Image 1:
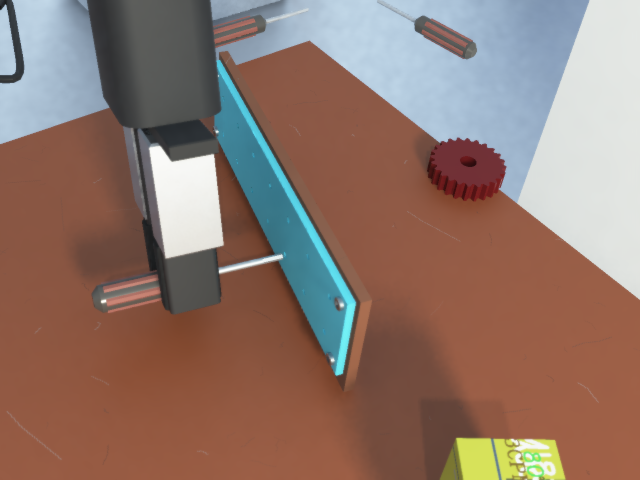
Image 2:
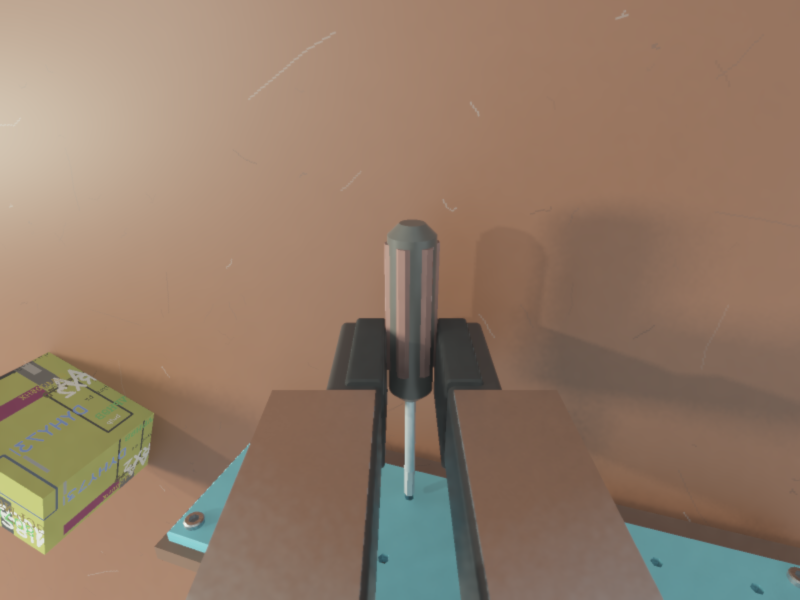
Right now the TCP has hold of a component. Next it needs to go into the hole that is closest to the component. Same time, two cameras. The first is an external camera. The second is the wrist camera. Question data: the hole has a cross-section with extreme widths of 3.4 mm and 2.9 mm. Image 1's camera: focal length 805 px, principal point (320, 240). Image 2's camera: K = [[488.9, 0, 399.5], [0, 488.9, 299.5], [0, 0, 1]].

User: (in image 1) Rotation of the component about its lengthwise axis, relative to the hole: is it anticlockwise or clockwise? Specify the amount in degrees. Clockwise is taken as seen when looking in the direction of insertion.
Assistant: Hard to tell from this view: probably between 10.0° anticlockwise and 39.0° anticlockwise. I'd look again from closer, or from another side.
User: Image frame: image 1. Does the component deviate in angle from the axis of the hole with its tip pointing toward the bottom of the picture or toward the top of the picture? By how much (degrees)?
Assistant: 0.0°
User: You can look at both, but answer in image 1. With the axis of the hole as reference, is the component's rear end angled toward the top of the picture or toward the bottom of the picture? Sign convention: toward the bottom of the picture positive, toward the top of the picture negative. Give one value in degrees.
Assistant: 0.0
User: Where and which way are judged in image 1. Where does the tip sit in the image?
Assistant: (282, 256)
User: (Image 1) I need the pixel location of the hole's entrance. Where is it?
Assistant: (285, 255)
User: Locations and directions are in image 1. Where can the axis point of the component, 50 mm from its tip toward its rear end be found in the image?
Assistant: (178, 280)
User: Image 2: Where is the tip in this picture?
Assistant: (409, 493)
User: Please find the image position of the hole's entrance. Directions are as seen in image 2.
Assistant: (409, 496)
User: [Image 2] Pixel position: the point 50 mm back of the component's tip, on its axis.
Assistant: (410, 358)
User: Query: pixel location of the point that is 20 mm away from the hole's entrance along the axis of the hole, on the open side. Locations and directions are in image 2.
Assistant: (410, 447)
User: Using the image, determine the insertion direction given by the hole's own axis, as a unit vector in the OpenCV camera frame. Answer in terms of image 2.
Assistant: [0.00, 0.91, 0.41]
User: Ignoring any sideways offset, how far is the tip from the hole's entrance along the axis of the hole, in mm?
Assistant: 1.6 mm
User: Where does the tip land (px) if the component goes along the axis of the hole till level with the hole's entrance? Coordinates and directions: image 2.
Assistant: (409, 496)
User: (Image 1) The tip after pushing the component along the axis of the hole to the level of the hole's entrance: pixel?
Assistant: (285, 255)
